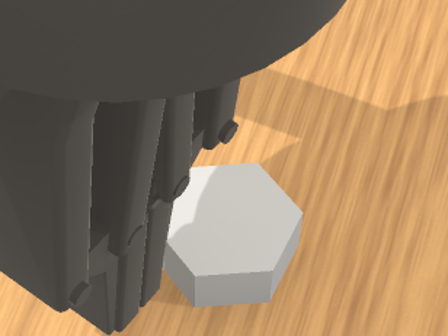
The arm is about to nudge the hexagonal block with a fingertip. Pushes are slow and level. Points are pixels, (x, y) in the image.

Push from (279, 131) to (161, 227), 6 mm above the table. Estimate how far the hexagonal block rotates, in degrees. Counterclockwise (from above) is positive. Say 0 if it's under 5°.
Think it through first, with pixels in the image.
In the image, it goes mostly left.
The center of mass is at (226, 234).
The push's line passes above the center of mass.
Pushing left, above the center of mass, turns it counterclockwise.
Answer: 52
